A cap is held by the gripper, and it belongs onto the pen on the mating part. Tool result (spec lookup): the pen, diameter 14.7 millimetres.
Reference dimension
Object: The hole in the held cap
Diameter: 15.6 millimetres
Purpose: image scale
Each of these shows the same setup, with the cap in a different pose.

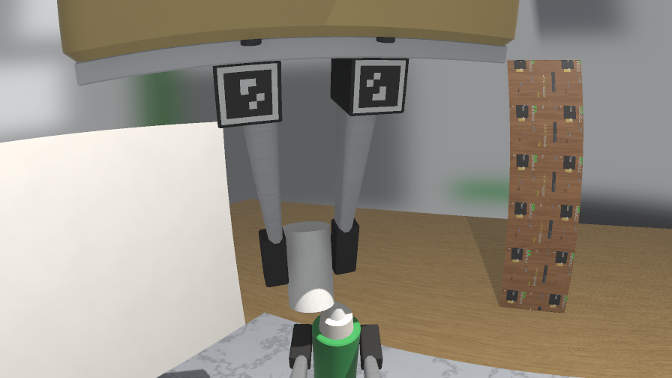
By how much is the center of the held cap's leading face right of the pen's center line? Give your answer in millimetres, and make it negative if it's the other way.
-10
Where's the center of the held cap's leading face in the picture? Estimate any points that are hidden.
(311, 303)
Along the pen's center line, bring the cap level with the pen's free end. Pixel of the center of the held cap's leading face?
(312, 309)
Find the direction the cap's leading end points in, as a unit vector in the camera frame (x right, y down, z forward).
[0.05, 0.99, 0.12]

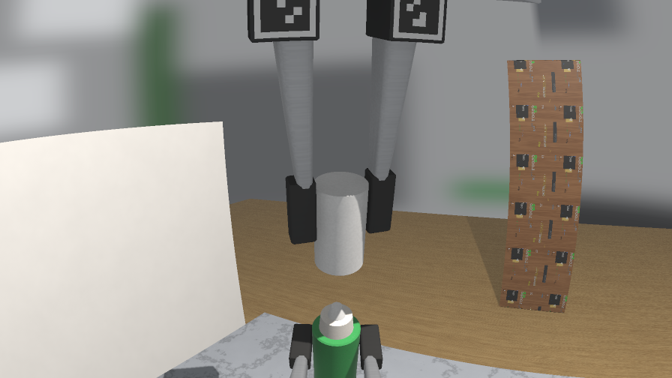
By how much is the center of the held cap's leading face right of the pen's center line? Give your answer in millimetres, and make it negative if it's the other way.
0
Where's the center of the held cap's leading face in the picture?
(338, 260)
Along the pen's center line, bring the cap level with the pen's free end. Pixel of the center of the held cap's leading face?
(337, 305)
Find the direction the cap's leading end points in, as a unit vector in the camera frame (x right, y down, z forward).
[-0.02, 0.88, 0.47]

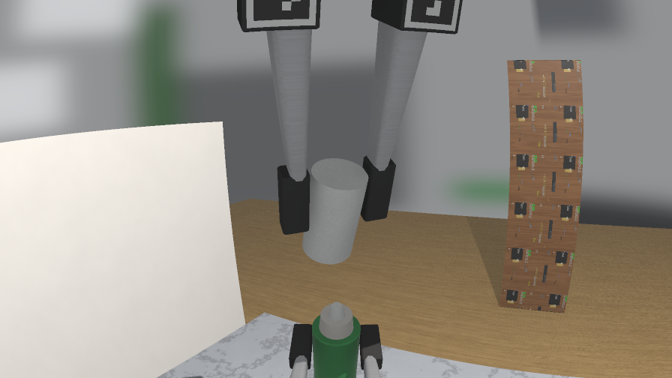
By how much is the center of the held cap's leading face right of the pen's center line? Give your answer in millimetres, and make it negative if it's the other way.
-4
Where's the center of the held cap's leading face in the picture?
(326, 246)
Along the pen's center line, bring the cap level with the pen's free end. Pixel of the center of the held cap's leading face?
(326, 304)
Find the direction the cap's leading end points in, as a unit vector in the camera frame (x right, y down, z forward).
[-0.14, 0.81, 0.57]
